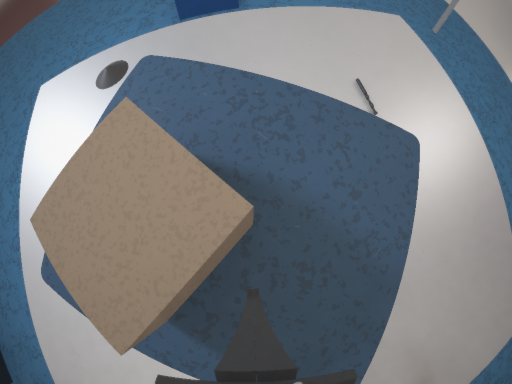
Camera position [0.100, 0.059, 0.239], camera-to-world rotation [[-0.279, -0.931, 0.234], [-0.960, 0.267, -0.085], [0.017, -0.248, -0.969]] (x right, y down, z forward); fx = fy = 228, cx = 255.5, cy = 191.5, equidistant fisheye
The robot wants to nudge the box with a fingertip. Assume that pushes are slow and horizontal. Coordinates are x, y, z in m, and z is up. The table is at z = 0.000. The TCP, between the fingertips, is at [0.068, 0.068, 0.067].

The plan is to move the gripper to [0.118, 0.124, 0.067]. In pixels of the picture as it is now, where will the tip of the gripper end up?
[166, 246]

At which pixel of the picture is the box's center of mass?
[139, 224]

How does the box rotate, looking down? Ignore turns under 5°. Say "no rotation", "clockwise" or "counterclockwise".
no rotation

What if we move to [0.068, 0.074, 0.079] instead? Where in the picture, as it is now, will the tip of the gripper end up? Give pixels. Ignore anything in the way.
[244, 297]

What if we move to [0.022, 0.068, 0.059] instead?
[269, 340]

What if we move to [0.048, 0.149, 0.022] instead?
[179, 320]

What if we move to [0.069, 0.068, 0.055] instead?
[252, 287]

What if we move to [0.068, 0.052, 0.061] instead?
[272, 284]

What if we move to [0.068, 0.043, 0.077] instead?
[287, 284]

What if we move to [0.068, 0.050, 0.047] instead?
[273, 281]

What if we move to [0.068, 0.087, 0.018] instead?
[233, 287]
